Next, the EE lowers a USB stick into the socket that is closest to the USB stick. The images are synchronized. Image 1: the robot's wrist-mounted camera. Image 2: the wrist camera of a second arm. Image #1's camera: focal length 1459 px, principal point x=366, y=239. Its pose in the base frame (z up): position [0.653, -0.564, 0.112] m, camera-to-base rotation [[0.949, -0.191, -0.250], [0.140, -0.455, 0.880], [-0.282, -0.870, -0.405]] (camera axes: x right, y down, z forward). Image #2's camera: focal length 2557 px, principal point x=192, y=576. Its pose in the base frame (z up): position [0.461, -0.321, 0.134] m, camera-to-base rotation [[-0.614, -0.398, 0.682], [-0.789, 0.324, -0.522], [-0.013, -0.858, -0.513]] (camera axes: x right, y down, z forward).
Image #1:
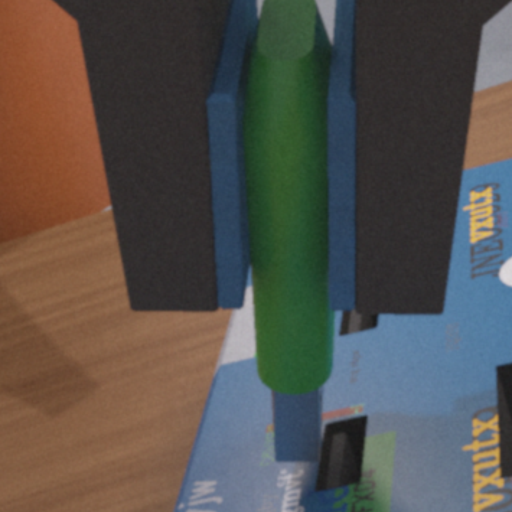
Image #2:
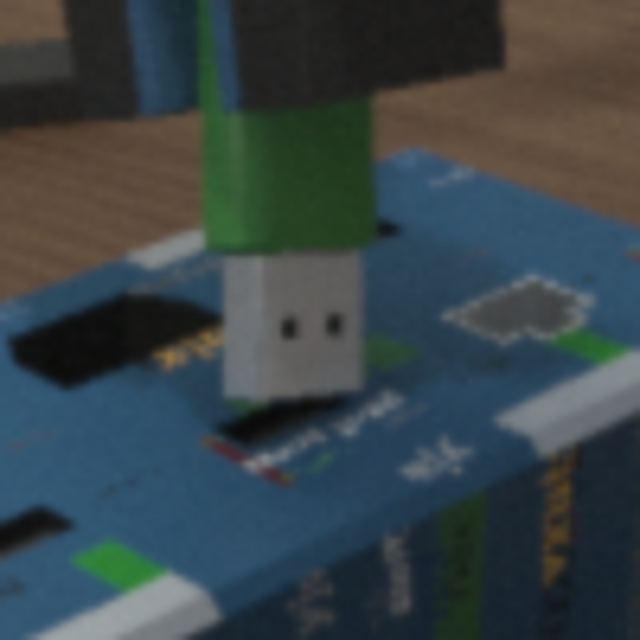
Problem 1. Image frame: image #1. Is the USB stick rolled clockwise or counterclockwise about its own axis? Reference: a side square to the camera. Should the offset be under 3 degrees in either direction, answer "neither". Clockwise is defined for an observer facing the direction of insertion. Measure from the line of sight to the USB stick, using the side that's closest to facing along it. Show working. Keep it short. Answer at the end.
Across its tip, its midline runs from x=278, y=418 to x=322, y=419
Square to the camera, that would run from x=278, y=419 to x=322, y=417
So it's rolled about 4° clockwise
So: Clockwise

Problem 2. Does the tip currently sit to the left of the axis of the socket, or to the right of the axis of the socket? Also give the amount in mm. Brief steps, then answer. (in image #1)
Tip at x=300, y=418, socket at x=342, y=452
Gap along the axis ≈ 3.8 mm
Pushed straight in, it lands at x=311, y=448
Its miss has a component of 28.0 px left
Scale that way ≈ 9.84 px/mm
Offset = 28.0 / 9.84 = 2.8 mm
So: Left, 2.8 mm

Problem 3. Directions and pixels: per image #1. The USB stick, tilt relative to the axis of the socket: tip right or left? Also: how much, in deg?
Left, 12 degrees

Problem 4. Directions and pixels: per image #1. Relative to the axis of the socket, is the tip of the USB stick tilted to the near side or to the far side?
Far side

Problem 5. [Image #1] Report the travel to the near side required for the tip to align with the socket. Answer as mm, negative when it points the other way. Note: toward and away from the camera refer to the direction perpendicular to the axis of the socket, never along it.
2.7

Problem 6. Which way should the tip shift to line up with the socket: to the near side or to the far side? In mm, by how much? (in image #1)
Near side, 2.7 mm
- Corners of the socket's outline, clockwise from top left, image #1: x=324, y=423, x=368, y=414, x=361, y=482, x=314, y=492
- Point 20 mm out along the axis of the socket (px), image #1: x=281, y=282
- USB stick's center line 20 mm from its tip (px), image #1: x=295, y=271
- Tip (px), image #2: x=294, y=395
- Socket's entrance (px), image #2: x=280, y=415
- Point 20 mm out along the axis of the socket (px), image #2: x=282, y=195
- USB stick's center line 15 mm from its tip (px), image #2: x=290, y=213
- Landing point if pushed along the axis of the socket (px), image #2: x=294, y=436
